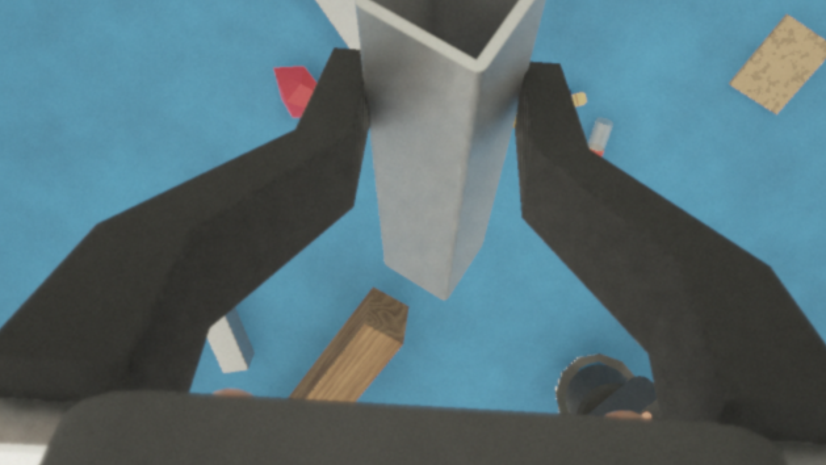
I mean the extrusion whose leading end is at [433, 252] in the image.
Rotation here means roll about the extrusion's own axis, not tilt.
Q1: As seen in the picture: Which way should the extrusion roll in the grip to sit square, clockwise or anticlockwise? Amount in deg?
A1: 29 deg anticlockwise
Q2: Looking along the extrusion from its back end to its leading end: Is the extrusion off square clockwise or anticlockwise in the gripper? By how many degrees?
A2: 29 deg clockwise
